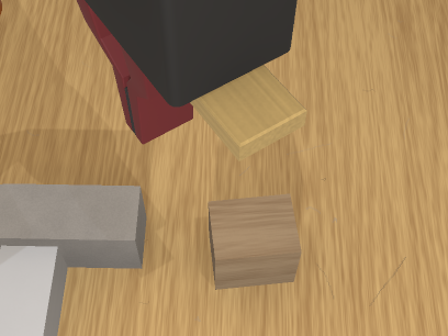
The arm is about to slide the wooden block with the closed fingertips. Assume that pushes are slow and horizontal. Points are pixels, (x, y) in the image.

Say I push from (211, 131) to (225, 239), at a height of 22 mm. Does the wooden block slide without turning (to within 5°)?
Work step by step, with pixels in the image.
In the image, it goes mostly down.
The center of mass is at (252, 242). Projected to the push's height, it's at (252, 236).
The push's line passes left of the center of mass.
Pushing down, left of the center of mass, turns it counterclockwise.
Answer: No
